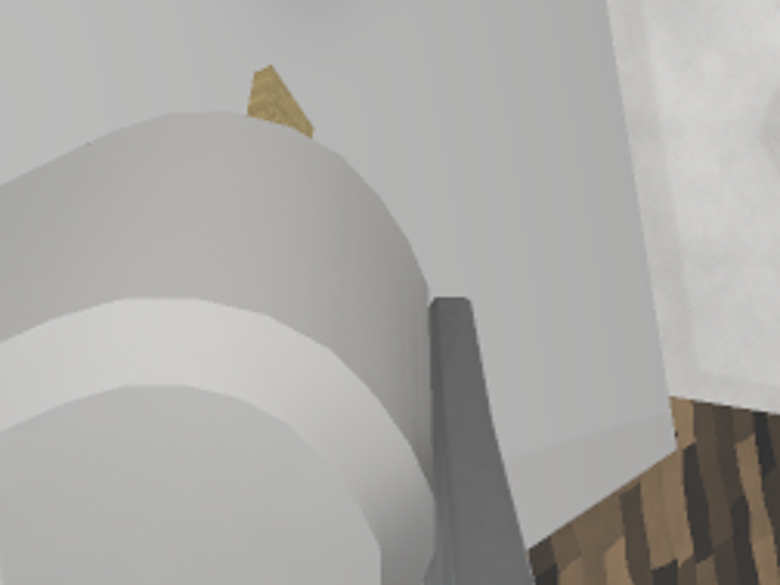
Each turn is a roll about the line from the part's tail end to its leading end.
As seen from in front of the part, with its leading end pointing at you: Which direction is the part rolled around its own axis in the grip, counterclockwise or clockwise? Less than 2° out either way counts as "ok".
Clockwise
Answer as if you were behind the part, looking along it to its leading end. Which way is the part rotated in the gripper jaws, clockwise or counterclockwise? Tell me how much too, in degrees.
Counterclockwise, 31°
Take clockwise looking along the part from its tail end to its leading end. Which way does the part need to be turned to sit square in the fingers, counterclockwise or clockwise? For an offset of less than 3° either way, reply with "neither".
Clockwise
